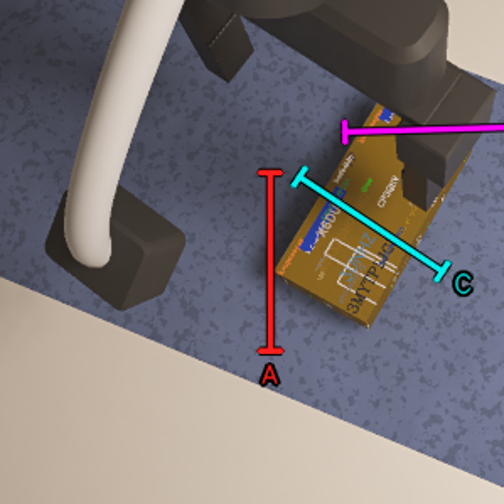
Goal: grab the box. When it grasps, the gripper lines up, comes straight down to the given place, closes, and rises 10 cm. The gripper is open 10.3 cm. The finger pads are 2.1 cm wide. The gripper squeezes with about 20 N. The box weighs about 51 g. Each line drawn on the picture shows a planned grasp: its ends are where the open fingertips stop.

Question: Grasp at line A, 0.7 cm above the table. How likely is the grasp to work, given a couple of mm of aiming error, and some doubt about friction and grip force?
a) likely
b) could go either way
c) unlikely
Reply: c
